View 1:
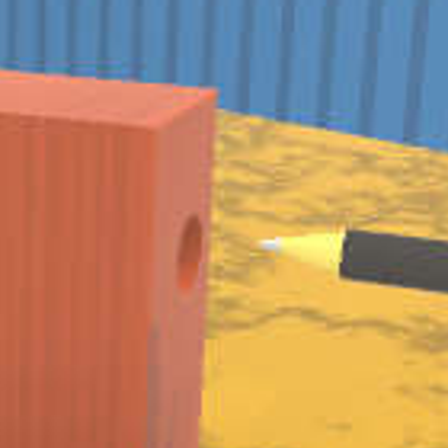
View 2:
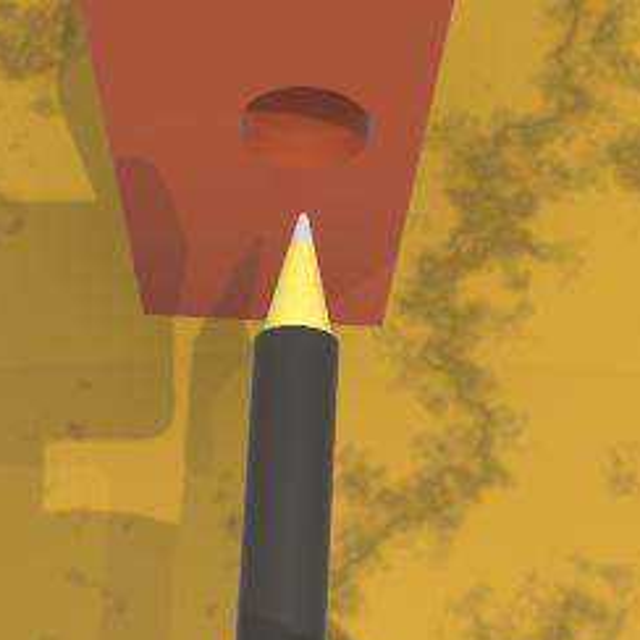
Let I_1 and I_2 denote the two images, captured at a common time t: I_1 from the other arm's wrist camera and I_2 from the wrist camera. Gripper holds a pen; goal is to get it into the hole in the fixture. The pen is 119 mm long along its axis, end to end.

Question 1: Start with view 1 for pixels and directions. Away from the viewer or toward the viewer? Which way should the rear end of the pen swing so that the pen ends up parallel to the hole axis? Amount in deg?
0°
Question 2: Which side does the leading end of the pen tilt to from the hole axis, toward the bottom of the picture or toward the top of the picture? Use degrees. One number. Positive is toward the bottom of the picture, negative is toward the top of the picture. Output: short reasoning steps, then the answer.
Leading end at [261, 243]
20 mm back along its center line: [385, 259]
If it were straight, that would be at [385, 259]
The difference has a component of 0.0 px toward the top of the picture
At about 6.31 px/mm, that's 0.0 / 6.31 = 0.0 mm
Its rear end leans asin(0.0 / 20) = 0° that way
=> 0
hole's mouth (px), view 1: [189, 254]
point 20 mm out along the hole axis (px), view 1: [309, 270]
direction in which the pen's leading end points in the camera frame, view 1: [-0.91, -0.12, 0.41]
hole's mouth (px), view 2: [304, 130]
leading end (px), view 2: [303, 216]
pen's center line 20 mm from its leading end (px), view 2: [293, 406]
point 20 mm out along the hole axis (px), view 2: [295, 308]
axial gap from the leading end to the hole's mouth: 11.9 mm
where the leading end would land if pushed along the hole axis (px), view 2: [309, 109]
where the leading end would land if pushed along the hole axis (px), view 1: [191, 234]
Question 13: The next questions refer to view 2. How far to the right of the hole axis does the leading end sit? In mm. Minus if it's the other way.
0.3
